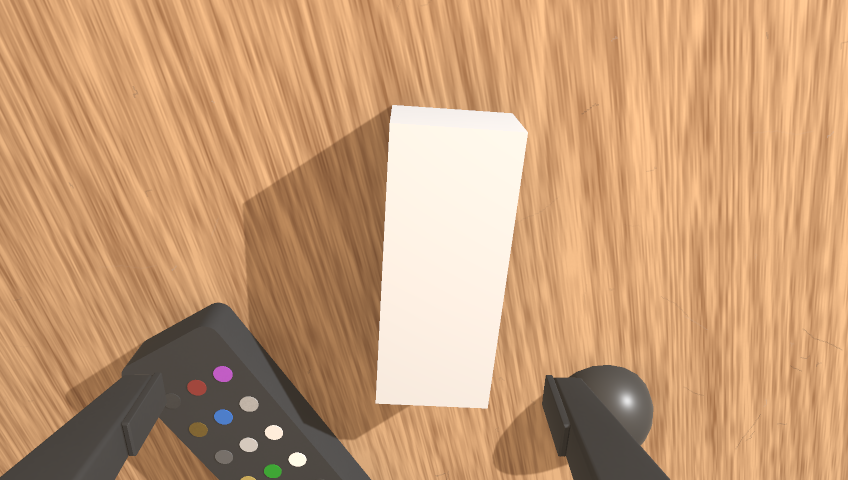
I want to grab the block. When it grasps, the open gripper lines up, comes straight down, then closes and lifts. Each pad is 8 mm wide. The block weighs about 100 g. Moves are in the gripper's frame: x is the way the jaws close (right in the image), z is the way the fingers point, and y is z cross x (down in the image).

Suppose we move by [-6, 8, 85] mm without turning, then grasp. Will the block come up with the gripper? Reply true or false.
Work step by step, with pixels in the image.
Open fingertips: [246, 249] and [473, 252]
Their height above the table: 11 mm
Way in: a finger hits the block at [483, 264].
Answer: false

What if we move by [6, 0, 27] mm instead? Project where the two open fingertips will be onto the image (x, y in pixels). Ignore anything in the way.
[230, 319] and [544, 322]

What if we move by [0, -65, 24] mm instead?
[161, 49] and [552, 58]

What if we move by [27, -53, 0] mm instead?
[276, 135] and [727, 143]

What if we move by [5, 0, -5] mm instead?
[180, 401] and [571, 403]

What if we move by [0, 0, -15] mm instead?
[133, 439] and [560, 440]

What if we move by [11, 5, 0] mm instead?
[222, 406] and [593, 408]
